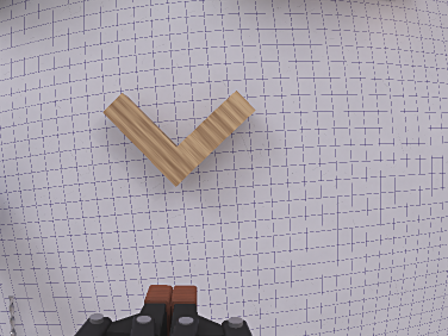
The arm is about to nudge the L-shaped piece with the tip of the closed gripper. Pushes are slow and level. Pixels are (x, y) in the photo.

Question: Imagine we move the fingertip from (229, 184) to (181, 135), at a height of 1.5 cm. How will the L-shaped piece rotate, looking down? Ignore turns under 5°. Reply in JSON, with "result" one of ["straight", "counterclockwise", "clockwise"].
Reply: {"result": "straight"}
